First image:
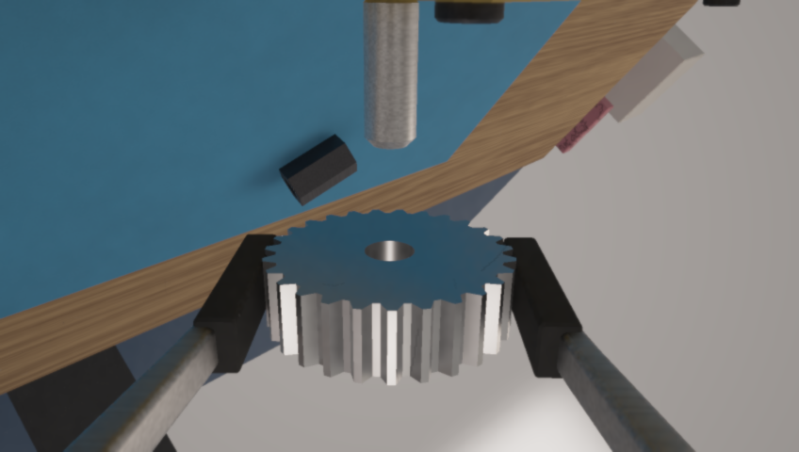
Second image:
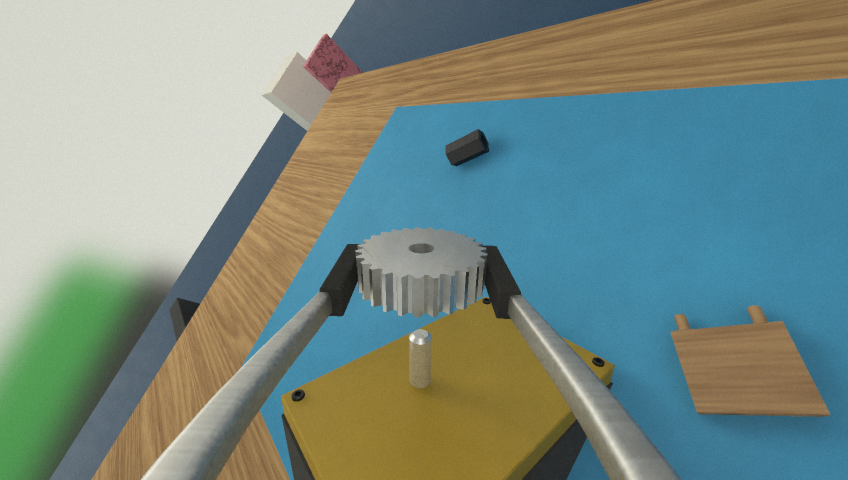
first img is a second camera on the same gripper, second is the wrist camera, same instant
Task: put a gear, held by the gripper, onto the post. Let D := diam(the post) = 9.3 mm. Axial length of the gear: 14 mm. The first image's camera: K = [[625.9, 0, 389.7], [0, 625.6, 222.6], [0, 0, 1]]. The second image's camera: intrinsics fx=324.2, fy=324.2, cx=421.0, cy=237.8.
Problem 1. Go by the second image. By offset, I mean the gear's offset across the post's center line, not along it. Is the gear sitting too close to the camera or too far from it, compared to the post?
Too far
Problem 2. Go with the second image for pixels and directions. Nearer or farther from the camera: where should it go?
nearer
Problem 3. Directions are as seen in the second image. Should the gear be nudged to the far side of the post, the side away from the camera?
No
